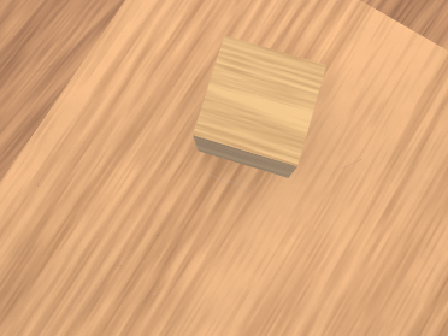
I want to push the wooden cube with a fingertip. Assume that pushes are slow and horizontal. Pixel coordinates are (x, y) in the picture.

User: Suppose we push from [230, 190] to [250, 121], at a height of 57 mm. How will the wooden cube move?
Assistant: It slides along with almost no turn.
